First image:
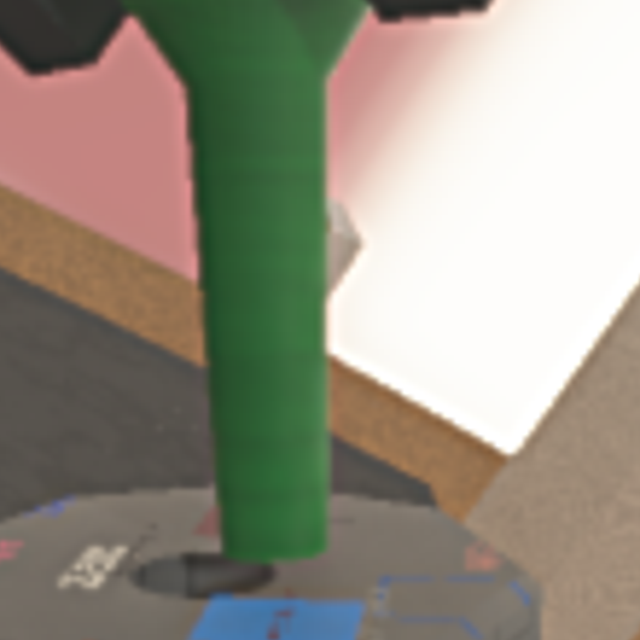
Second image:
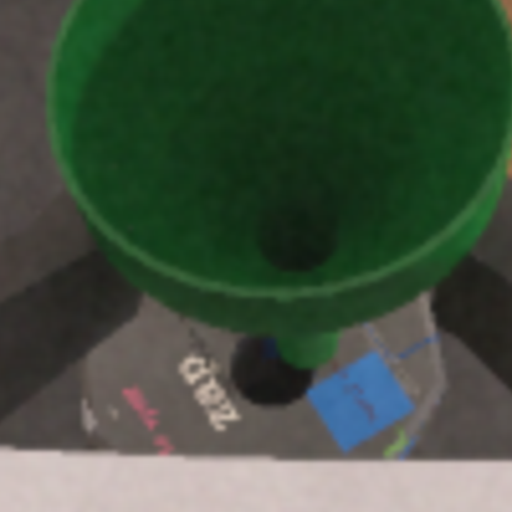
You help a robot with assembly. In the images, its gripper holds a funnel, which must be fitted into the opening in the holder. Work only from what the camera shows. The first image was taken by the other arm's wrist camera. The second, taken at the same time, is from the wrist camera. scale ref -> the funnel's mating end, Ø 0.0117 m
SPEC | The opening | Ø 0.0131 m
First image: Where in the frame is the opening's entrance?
(203, 574)
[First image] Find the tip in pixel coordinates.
(274, 548)
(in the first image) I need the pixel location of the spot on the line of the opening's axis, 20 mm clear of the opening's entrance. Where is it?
(198, 346)
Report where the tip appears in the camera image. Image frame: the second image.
(307, 339)
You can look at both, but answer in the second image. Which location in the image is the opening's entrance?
(272, 366)
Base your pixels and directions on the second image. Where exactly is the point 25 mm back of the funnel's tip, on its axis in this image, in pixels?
(301, 277)
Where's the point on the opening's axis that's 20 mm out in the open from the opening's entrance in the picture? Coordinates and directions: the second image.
(270, 322)
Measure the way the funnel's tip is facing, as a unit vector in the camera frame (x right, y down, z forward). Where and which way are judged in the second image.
[-0.01, 0.43, 0.90]
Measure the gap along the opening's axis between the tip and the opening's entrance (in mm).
3
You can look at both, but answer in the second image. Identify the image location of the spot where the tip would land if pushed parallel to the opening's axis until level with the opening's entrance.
(307, 344)
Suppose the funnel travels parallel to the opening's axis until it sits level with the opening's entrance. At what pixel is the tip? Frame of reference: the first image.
(274, 576)
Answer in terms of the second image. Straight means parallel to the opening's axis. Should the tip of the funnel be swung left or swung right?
It should be swung left.
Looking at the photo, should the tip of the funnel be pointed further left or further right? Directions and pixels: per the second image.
It should be pointed further left.
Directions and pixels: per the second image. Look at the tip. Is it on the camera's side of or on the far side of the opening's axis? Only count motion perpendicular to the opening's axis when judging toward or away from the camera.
far side
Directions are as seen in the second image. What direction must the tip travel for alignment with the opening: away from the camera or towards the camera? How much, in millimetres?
3 mm towards
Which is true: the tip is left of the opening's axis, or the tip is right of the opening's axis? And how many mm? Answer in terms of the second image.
5 mm right
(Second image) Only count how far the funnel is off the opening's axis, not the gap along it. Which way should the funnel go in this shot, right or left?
It should go left.
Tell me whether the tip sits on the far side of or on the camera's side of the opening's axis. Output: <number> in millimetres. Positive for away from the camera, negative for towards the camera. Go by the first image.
-1
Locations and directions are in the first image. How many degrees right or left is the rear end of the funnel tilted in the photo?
2° left.
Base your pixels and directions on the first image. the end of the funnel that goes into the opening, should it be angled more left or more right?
left
